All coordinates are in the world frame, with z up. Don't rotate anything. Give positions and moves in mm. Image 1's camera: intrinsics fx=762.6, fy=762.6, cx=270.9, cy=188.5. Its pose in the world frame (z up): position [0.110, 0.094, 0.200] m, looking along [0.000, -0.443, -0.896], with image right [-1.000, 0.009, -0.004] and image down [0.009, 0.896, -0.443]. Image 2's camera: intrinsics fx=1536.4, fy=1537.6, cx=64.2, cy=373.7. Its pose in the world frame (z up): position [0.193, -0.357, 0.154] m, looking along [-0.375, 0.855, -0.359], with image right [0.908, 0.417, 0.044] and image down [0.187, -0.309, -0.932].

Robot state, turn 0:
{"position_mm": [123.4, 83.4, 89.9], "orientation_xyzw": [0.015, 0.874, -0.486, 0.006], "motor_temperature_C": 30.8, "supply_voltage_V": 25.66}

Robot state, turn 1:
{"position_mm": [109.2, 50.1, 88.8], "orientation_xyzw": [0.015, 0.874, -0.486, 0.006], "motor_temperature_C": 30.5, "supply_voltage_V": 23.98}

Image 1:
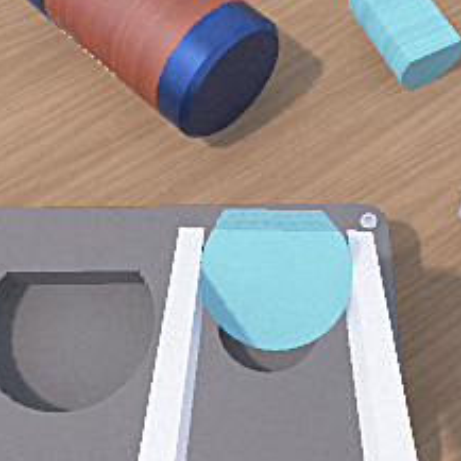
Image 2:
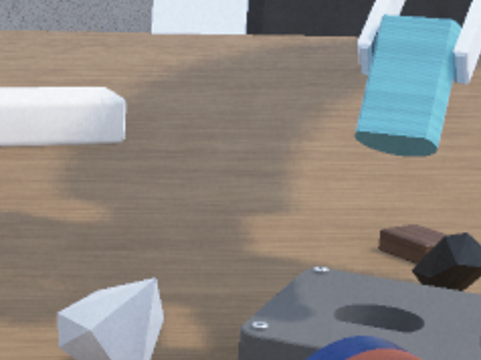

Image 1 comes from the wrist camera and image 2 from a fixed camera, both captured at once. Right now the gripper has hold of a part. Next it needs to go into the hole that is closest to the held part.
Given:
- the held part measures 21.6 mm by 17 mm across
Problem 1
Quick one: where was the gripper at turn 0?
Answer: [123.4, 83.4, 89.9]
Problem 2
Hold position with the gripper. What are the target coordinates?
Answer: [109.2, 50.1, 88.8]
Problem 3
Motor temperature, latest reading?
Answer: 30.5 C
